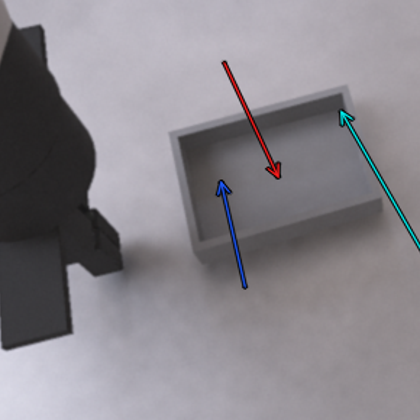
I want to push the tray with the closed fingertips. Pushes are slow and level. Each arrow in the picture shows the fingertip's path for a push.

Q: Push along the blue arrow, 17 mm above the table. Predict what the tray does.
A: It slides, and turns clockwise by about 35° (seen from above).
